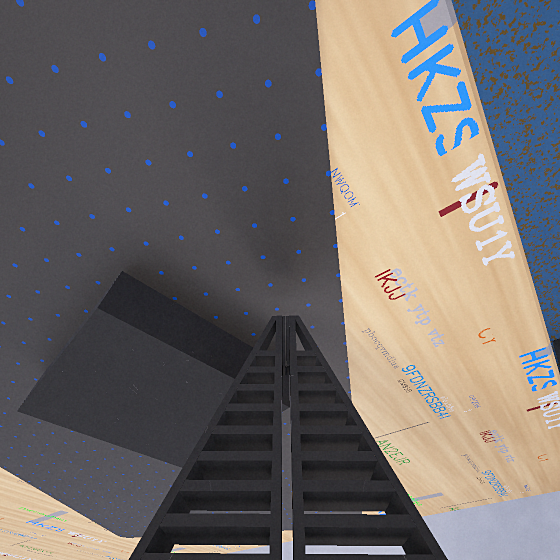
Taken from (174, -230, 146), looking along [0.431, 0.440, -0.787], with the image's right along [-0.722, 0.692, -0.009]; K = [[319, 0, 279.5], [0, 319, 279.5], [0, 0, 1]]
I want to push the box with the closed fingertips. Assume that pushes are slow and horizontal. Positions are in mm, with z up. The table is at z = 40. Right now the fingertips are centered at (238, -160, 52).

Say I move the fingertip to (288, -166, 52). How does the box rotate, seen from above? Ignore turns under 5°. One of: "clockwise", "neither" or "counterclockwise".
neither

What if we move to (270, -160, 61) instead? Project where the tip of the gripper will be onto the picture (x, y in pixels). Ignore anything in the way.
(233, 370)

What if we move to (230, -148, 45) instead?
(319, 314)
